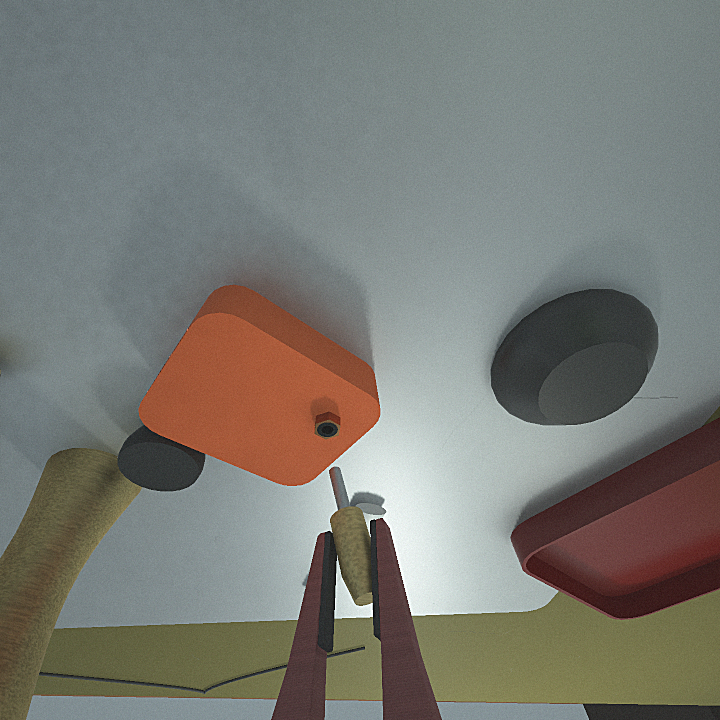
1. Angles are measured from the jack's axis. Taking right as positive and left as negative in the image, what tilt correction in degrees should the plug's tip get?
11.1°
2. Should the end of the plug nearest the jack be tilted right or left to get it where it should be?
right
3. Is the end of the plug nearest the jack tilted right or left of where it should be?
left
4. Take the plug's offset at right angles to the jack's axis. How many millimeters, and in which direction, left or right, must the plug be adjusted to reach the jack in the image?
2.4 mm, left
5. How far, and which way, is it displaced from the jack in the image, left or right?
2.4 mm right
